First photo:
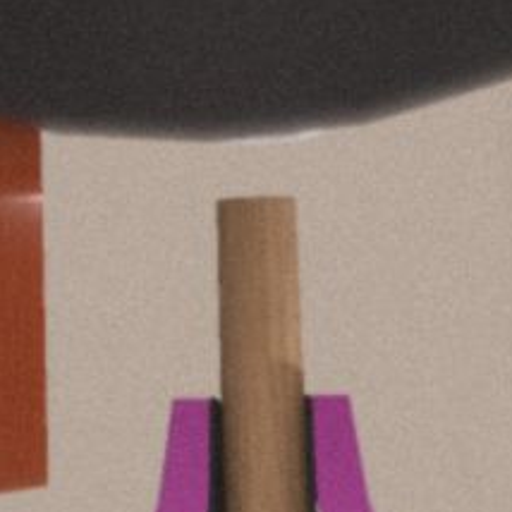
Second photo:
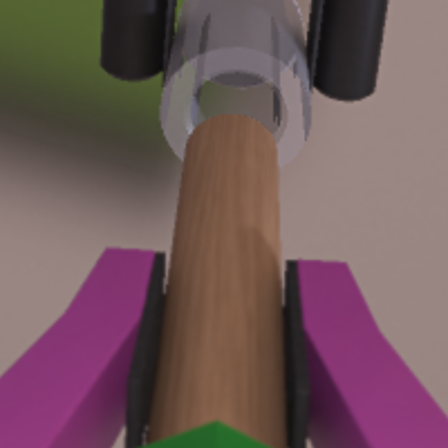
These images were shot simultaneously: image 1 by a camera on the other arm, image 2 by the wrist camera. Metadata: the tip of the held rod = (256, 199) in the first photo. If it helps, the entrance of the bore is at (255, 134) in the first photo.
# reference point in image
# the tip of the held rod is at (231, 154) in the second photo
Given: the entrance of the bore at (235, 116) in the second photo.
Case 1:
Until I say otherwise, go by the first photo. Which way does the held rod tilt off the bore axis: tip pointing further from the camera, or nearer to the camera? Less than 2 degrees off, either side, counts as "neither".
neither

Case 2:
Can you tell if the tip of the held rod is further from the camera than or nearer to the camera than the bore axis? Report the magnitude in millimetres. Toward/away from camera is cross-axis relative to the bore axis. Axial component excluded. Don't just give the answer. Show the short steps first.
The first photo: tip at (256, 199), bore at (255, 134)
The second photo: tip at (231, 154), bore at (235, 116)
Let g be the gap along the axis, d the offset away from the first photo's camera, and s the offset to the right in the first photo
s ≈ -0.3 mm
In the first photo it looks 11.7 mm out along the axis: 0.99 g + 0.14 d = 11.7
In the second photo it looks 5.9 mm out along the axis: 0.5 g + 0.87 d + 0.05 s = 5.9
Solving: g = 11.8 mm, d = 0.0 mm
Answer: 0.0 mm
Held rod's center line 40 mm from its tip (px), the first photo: (264, 437)
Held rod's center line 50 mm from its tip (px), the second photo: (217, 412)
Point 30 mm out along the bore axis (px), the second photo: (230, 225)
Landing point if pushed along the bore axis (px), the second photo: (233, 116)
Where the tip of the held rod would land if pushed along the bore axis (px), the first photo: (253, 134)
